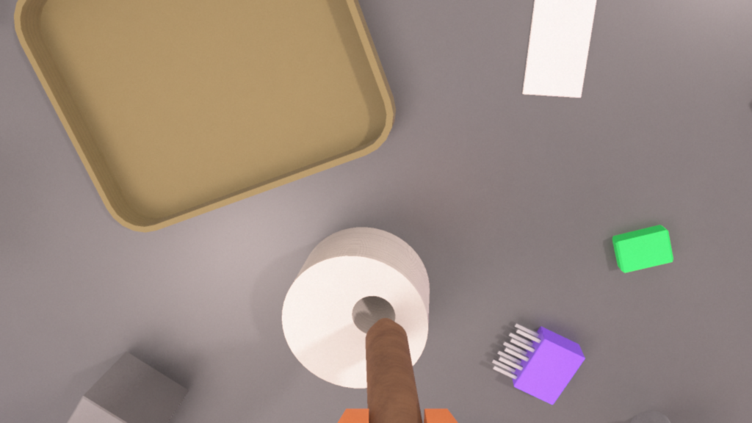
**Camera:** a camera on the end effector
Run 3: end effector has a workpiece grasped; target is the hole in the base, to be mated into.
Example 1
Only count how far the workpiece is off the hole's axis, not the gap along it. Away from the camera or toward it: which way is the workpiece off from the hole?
away

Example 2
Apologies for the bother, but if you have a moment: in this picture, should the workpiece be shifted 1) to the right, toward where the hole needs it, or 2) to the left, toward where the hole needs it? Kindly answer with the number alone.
2

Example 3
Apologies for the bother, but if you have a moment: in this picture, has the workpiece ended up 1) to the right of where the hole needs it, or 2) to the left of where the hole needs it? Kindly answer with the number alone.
1

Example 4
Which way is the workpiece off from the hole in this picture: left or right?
right

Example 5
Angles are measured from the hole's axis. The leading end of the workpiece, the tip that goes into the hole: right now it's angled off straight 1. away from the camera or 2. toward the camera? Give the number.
1

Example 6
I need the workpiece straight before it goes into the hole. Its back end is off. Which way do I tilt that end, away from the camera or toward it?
Away from the camera.

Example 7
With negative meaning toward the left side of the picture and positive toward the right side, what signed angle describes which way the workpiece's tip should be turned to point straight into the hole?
+8°
